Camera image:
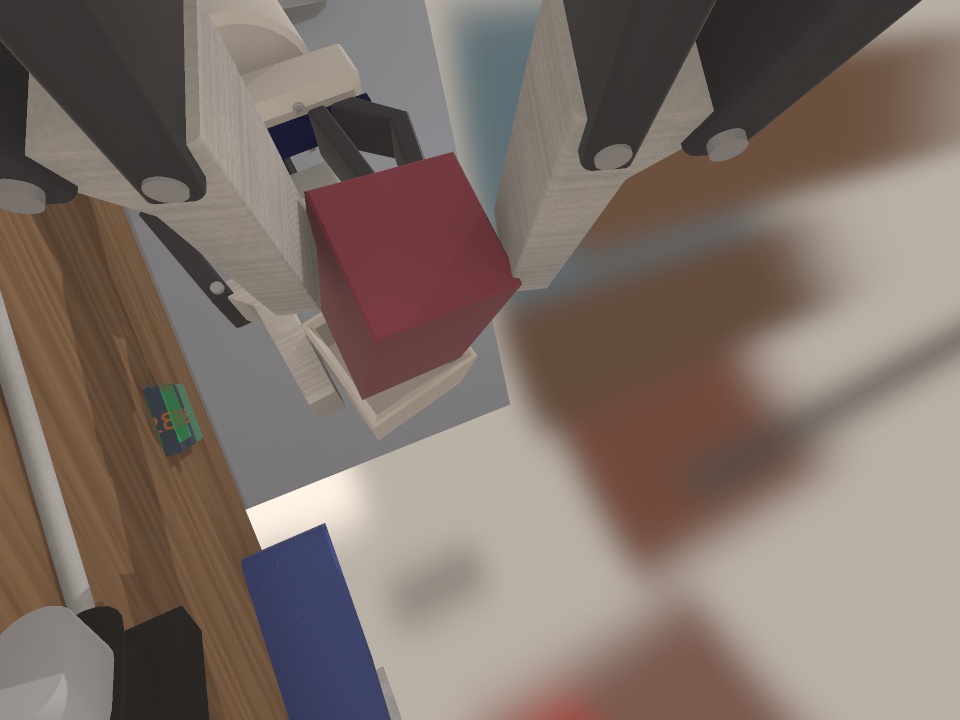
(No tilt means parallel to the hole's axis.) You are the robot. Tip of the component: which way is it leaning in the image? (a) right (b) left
b

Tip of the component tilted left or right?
Left

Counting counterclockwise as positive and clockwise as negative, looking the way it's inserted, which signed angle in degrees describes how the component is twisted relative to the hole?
-10.3°

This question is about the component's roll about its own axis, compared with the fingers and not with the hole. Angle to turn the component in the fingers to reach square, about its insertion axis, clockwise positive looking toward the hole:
+18.9°
